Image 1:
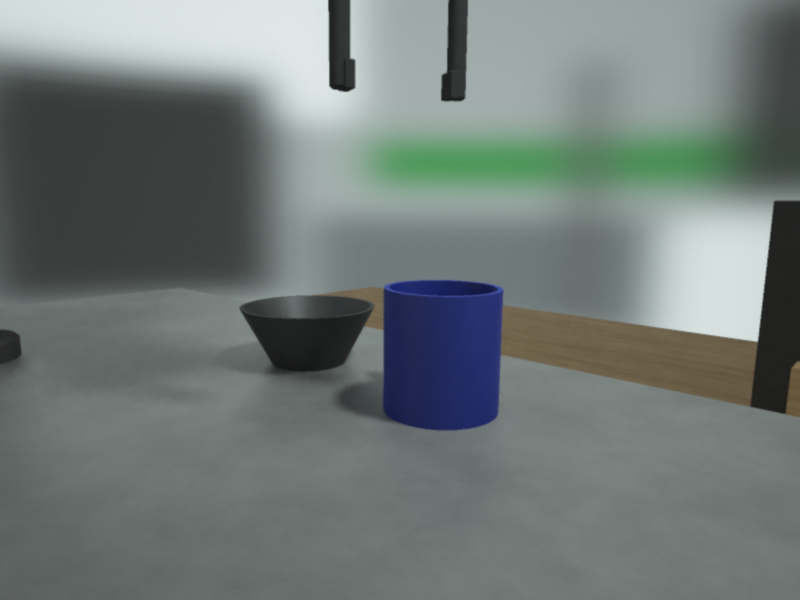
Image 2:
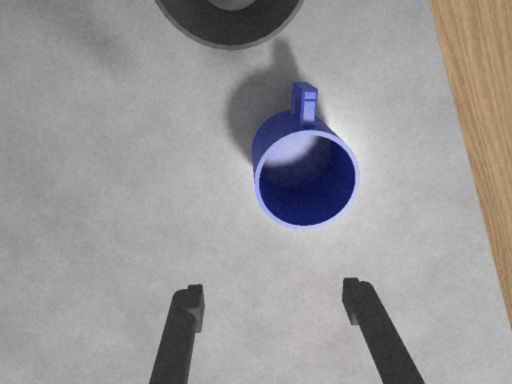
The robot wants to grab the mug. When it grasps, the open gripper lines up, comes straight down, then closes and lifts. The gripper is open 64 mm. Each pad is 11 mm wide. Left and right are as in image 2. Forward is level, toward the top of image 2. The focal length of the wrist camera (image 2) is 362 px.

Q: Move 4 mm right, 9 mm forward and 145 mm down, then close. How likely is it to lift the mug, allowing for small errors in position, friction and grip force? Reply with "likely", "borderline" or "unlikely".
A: likely

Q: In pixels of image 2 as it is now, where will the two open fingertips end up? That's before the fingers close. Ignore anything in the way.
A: (226, 172) and (303, 169)

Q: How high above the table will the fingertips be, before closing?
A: 67 mm
